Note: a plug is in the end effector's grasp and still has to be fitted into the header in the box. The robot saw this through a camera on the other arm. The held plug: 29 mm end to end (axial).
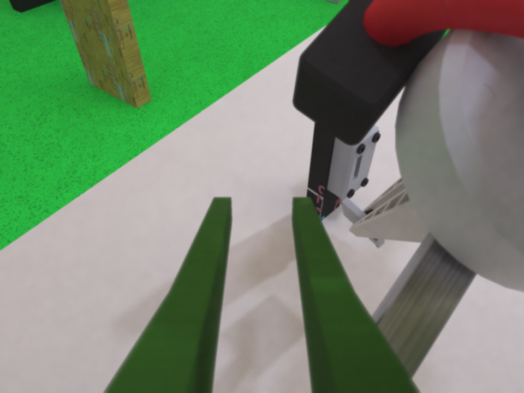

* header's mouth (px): (357, 168)
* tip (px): (345, 206)
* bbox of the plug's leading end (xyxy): [341, 196, 348, 214]
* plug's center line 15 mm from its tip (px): (363, 222)
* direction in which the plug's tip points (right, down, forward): [-0.60, -0.63, 0.50]
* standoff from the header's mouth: 9 mm
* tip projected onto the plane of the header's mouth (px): (333, 198)
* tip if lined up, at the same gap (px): (369, 175)

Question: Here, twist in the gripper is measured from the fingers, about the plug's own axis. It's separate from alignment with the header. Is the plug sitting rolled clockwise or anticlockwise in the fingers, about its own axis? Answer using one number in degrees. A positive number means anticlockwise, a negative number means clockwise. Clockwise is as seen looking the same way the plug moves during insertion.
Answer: 0.8

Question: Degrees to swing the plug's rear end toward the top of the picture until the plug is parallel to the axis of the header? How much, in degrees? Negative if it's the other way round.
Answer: 7.8

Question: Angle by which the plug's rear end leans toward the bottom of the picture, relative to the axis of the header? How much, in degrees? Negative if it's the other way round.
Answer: 7.8

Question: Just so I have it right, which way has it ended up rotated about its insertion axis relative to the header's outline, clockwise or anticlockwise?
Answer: Anticlockwise

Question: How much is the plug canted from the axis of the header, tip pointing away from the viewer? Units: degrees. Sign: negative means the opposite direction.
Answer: 1.6

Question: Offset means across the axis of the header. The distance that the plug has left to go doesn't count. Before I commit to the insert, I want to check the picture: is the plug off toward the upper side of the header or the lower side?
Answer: It's off toward the lower side in the picture.

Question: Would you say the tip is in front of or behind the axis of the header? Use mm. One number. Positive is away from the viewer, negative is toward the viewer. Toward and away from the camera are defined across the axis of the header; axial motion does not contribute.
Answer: -5

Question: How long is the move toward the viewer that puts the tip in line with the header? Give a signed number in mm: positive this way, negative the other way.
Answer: -5
